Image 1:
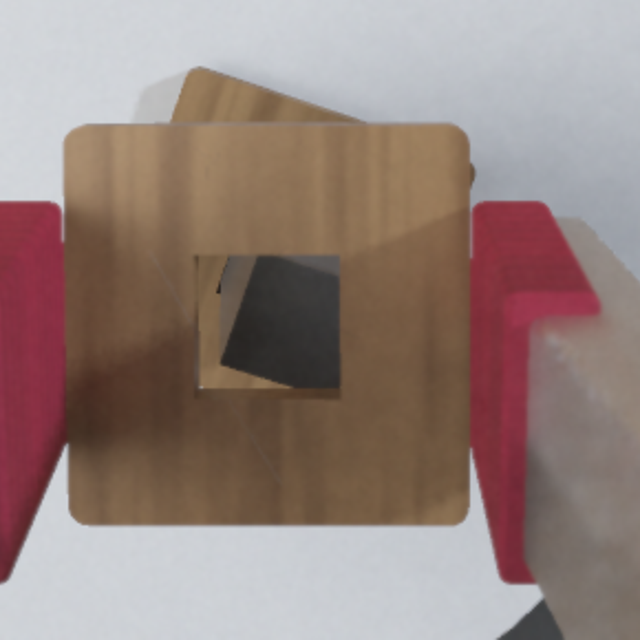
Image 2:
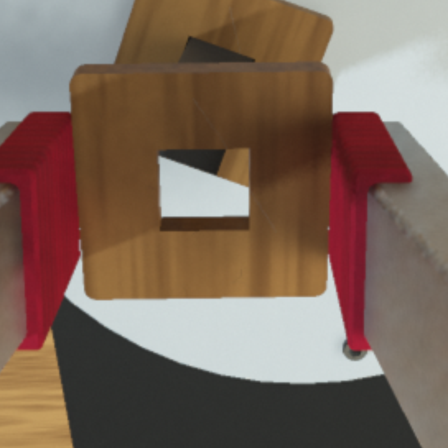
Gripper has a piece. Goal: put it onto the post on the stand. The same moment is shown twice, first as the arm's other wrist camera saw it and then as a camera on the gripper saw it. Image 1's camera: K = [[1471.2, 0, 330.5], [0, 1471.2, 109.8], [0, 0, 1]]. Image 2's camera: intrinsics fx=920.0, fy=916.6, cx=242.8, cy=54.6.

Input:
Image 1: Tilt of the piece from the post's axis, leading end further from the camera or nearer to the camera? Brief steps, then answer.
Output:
Leading end at (269, 318)
10 mm back along its center line: (262, 342)
If it were straight, that would be at (273, 352)
The difference has a component of 11.0 px nearer to the camera
At about 11.79 px/mm, that's 11.0 / 11.79 = 0.9 mm
Its tail end leans asin(0.9 / 10) = 5° that way, so its leading end points further from the camera
Final answer: Further

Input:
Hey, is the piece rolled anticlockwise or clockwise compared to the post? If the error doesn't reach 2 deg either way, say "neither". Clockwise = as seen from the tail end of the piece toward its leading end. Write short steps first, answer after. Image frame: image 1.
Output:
Across its leading end, its midline runs from (74, 318) to (466, 318)
Matched to the post, that would run from (84, 253) to (455, 382)
So it's rolled about 19° anticlockwise
Final answer: Anticlockwise

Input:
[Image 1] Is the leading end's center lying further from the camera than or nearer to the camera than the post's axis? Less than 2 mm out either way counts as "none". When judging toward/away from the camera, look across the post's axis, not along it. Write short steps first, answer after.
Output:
Image 1: leading end at (269, 318), post at (297, 326)
Image 2: leading end at (204, 177), post at (192, 129)
Let g be the gap along the axis, d the offset away from image 1's camera, and s the offset to the right in image 1
s ≈ -2.4 mm
In image 1 it looks -1.1 mm out along the axis: 0.29 g + 0.96 d + 0.03 s = -1.1
In image 2 it looks 5.8 mm out along the axis: 0.35 g - 0.83 d + 0.43 s = 5.8
Solving: g = 9.9 mm, d = -4.1 mm
Final answer: Nearer

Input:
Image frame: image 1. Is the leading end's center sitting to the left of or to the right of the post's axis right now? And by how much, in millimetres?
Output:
Left, 2.4 mm

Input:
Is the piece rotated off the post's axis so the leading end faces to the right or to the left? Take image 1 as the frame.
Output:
Right
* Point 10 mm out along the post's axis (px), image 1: (302, 358)
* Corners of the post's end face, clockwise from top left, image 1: (259, 250), (375, 288), (334, 401), (219, 364)
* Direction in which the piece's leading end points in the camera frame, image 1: [0.02, -0.06, 1.00]
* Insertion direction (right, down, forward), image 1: [-0.07, -0.14, 0.99]
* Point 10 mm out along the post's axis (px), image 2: (183, 152)
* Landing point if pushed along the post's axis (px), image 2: (211, 152)
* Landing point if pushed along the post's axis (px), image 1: (266, 289)
